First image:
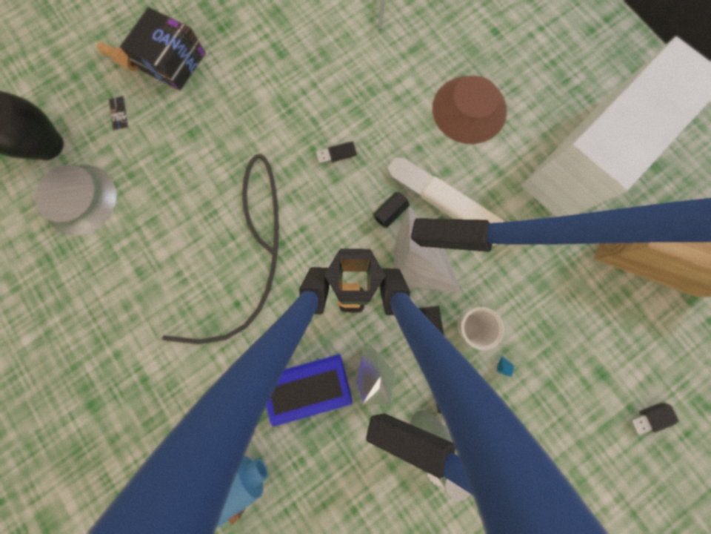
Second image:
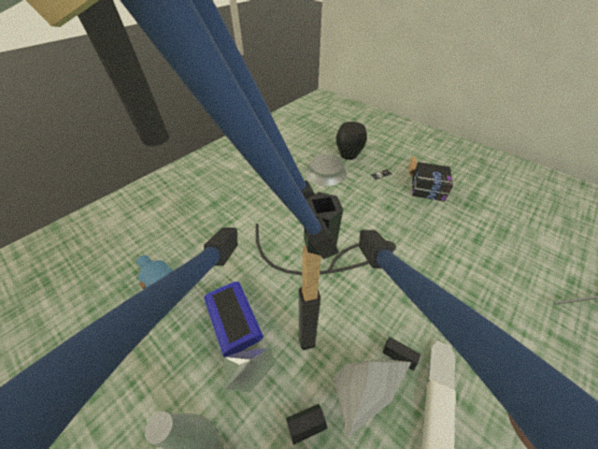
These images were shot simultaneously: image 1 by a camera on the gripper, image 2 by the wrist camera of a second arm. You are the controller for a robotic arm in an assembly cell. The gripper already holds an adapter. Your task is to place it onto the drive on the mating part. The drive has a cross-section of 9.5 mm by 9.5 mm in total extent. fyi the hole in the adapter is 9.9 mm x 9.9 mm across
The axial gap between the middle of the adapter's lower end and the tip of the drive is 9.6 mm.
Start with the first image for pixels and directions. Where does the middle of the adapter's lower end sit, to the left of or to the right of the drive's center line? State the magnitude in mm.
2.7 mm right
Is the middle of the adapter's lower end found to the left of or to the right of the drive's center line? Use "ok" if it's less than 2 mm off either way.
right
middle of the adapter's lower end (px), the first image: (354, 283)
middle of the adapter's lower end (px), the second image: (319, 243)
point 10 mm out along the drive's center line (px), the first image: (347, 292)
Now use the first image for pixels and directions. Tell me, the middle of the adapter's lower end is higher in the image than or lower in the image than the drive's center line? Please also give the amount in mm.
3.7 mm higher
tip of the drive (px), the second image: (311, 250)
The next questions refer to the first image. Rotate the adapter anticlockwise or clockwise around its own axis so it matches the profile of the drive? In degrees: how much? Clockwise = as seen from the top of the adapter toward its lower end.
1 degree anticlockwise
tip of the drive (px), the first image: (348, 294)
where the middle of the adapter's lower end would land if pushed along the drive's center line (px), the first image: (355, 285)
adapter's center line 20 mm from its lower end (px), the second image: (322, 220)
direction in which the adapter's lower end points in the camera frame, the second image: [0.00, 0.65, 0.76]
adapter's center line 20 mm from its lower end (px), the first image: (354, 278)
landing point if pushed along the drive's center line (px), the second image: (318, 253)
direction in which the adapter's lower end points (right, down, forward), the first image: [0.00, 0.16, 0.99]
